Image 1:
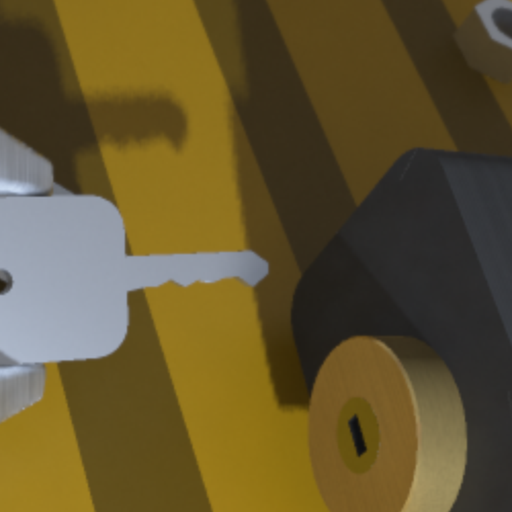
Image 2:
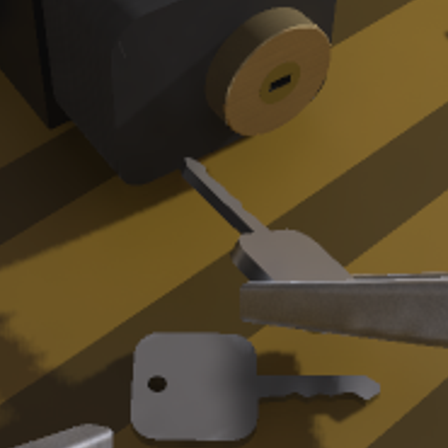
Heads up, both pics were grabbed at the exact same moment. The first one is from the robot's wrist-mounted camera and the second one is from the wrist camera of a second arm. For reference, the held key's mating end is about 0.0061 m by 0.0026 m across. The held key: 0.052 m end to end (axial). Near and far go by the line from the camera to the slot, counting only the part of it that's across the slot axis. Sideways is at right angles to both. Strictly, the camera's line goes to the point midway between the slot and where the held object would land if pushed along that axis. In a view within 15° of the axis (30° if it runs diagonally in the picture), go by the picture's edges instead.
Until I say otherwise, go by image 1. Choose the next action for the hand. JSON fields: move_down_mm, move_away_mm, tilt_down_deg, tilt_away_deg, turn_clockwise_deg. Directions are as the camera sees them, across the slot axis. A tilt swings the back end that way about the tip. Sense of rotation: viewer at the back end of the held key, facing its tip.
{"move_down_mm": 27.1, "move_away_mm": -17.1, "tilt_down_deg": -5, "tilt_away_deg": 0, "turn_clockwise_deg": -34}
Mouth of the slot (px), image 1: (357, 435)
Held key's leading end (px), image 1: (264, 268)
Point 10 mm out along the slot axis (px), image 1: (301, 436)
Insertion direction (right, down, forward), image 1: [0.94, 0.02, 0.34]
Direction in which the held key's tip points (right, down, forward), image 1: [0.94, -0.07, 0.34]
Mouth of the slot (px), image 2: (280, 82)
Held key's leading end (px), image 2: (184, 162)
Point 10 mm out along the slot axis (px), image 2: (306, 107)
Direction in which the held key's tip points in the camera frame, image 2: [-0.62, -0.62, 0.48]
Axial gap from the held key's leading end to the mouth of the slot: 7.9 mm
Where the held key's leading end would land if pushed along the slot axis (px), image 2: (165, 141)
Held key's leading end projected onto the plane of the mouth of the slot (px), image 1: (304, 270)

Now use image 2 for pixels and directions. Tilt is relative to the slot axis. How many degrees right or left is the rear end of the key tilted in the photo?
2.5° right.

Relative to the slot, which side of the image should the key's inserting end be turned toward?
Right
